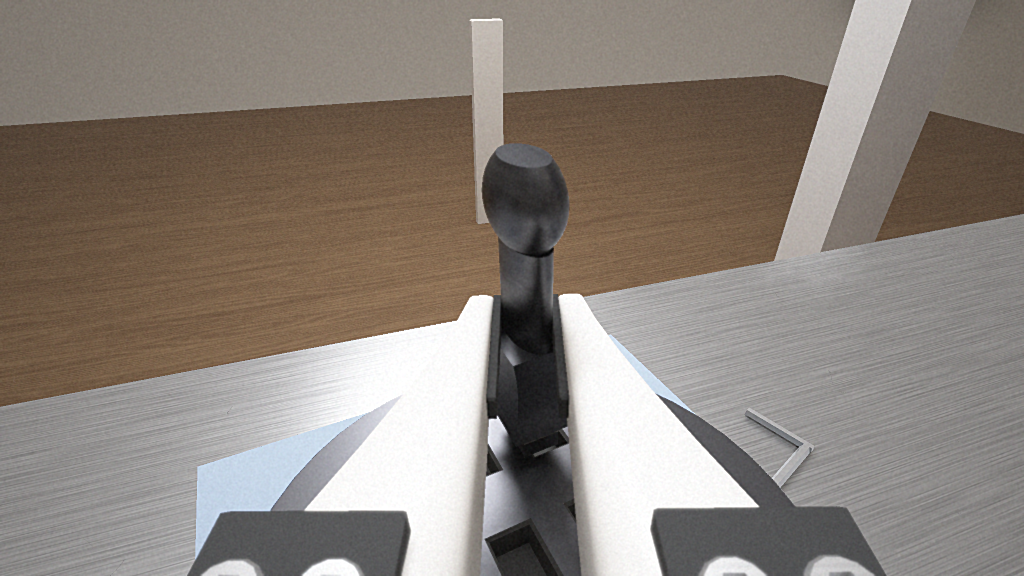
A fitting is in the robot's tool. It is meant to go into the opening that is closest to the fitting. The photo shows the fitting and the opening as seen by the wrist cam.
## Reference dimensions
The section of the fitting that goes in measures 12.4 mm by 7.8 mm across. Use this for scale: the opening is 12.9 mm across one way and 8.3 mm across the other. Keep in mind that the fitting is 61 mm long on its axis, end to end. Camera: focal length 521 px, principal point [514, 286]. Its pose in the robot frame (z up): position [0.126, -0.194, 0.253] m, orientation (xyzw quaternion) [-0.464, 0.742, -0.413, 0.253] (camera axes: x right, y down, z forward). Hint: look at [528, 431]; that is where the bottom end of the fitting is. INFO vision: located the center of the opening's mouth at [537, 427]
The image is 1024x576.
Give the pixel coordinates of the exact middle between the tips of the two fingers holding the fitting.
[526, 303]

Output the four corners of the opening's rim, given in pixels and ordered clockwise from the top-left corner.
[508, 414], [539, 402], [568, 441], [534, 454]

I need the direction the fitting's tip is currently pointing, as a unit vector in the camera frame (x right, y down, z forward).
[0.03, 0.84, 0.54]

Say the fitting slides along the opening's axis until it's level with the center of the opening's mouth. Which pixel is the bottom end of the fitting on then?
[527, 439]

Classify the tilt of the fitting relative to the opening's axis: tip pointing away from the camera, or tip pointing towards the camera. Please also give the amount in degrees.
away, 1°

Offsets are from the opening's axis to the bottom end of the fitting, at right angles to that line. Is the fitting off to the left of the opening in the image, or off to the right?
It's off to the left.

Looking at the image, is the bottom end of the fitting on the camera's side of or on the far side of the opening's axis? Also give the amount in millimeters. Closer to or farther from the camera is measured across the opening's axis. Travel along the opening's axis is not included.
camera's side, 4 mm

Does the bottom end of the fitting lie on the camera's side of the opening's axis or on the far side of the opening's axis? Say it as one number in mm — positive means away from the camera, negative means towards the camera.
-4

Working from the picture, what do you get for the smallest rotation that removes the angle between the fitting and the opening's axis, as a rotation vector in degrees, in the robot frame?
[2, 0, 0]

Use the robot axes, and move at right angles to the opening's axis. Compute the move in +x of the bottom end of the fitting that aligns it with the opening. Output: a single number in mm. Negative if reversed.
2

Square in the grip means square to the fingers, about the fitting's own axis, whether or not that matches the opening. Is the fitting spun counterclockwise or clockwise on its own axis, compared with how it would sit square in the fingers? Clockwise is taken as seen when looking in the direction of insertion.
counterclockwise

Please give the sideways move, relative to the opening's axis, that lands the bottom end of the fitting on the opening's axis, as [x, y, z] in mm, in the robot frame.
[2.2, -3.6, 0.0]

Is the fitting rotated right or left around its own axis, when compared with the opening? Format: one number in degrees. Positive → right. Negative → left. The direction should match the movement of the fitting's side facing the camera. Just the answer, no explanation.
-1

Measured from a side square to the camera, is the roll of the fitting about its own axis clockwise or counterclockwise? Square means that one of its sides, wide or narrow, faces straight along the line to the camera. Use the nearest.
counterclockwise

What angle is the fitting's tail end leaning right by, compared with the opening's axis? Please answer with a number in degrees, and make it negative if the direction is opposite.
-2

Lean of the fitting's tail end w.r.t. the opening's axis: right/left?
left

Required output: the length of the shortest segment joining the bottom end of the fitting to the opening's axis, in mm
4 mm
